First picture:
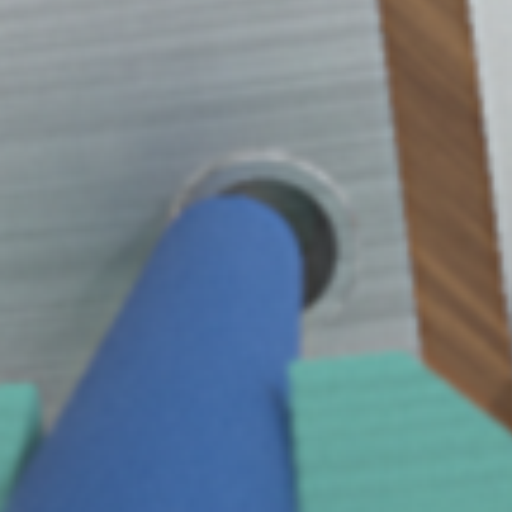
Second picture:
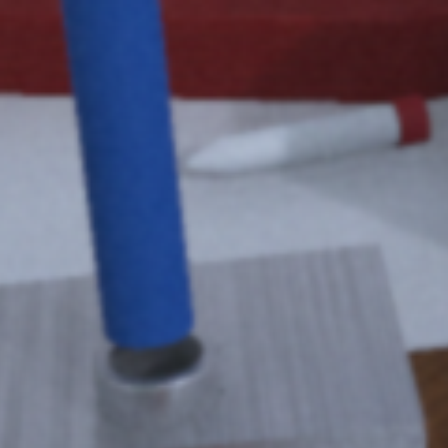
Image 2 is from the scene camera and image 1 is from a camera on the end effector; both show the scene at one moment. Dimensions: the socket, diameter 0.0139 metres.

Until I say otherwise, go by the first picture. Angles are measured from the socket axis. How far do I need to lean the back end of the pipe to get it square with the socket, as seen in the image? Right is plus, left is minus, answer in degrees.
5°
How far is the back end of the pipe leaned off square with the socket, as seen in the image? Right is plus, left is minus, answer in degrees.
-5°
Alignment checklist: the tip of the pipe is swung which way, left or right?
right
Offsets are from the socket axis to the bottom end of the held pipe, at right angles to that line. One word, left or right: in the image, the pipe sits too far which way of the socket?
left
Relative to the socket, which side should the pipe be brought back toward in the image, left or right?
Right
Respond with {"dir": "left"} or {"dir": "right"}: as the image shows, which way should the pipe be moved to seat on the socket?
{"dir": "right"}
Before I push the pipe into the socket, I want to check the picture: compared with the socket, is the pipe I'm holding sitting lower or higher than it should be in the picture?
lower
